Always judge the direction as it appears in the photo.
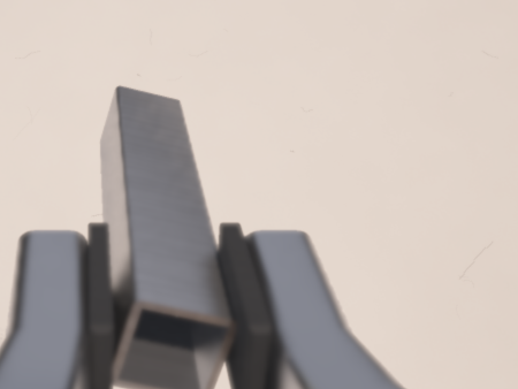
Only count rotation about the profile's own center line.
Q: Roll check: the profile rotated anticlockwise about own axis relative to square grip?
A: No
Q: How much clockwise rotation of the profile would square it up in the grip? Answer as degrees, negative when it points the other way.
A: -14
